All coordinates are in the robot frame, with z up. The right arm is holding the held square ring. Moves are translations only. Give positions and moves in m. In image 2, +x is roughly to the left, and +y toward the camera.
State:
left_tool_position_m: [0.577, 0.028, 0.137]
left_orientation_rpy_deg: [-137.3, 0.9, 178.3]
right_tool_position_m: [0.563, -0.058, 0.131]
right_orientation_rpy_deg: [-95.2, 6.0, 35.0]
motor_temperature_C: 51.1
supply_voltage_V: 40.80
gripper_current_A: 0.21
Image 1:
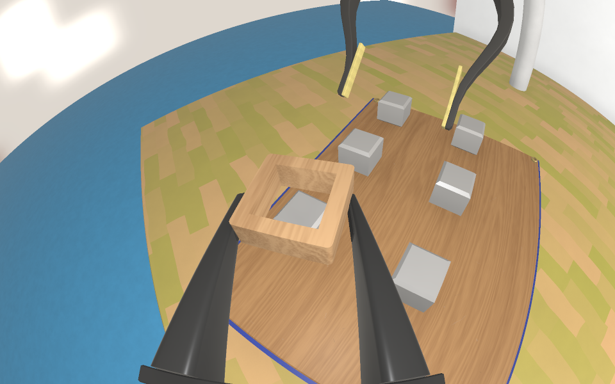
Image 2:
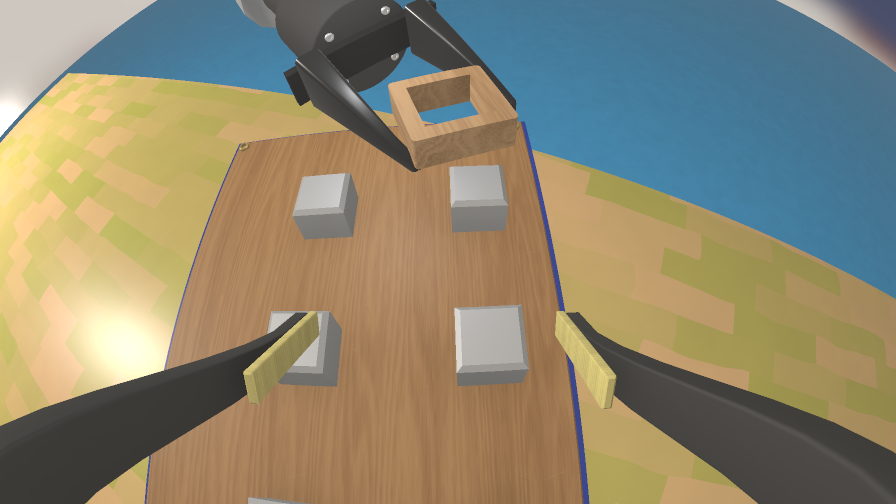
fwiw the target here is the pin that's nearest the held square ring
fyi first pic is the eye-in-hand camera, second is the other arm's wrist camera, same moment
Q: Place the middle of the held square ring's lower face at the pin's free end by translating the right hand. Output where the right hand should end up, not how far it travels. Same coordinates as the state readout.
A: [0.552, -0.044, 0.110]
